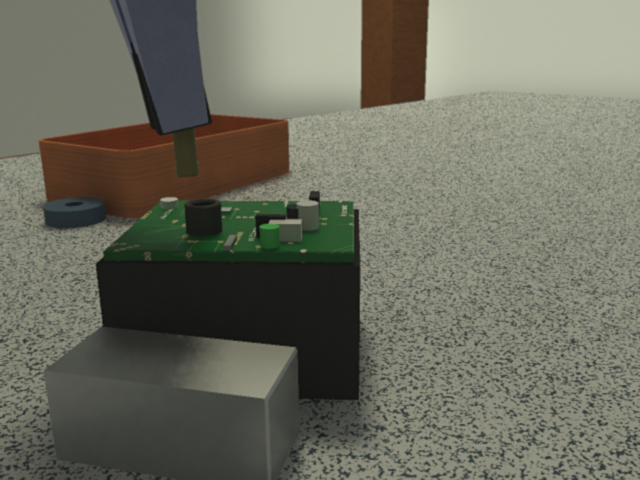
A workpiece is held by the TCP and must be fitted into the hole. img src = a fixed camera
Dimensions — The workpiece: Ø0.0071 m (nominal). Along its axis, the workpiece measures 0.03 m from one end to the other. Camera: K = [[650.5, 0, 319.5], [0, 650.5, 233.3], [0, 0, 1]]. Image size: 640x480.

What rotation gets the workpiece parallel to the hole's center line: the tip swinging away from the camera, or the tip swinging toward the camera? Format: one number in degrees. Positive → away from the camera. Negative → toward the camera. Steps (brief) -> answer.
If it were straight, the workpiece would be seen about 78° from end-on
It's seen about 88° from end-on
Its top leans 88 - 78 = 10° away from the camera, so its tip points toward the camera
So: 10

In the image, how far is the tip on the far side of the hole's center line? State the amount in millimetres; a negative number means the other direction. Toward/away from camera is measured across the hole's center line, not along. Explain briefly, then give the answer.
Tip at (188, 176), hole at (202, 202)
Gap along the axis ≈ 9.8 mm
Pushed straight in, it lands at (190, 205)
Its miss has a component of 2.5 px toward the camera
Scale that way ≈ 0.74 px/mm
Offset = 2.5 / 0.74 = 3.4 mm
So: -3.4
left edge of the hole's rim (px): (191, 203)
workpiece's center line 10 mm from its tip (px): (184, 145)
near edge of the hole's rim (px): (202, 205)
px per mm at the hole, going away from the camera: 0.7
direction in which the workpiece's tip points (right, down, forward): [0.07, 0.99, 0.14]
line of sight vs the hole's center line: 76°
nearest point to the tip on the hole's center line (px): (200, 173)
